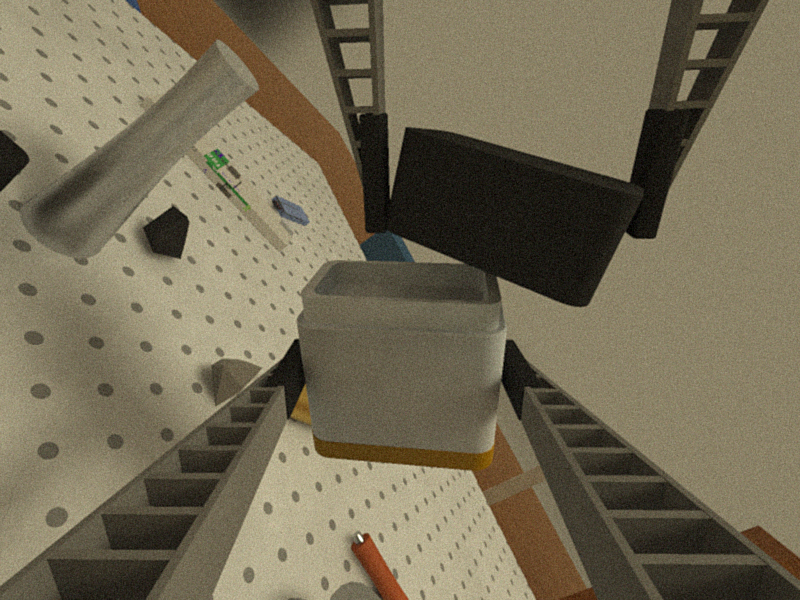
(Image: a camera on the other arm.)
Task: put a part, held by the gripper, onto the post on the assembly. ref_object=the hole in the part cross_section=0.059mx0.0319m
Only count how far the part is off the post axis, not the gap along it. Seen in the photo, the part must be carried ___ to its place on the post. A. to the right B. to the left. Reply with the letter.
B

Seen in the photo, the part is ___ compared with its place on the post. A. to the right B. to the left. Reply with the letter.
A

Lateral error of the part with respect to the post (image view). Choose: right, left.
Right

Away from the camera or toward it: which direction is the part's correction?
Toward the camera.

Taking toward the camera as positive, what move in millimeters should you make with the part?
4 mm

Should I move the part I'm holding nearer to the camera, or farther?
I should move it nearer.

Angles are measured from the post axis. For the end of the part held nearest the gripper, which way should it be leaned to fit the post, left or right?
left

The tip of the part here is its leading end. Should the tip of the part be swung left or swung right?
It should be swung right.
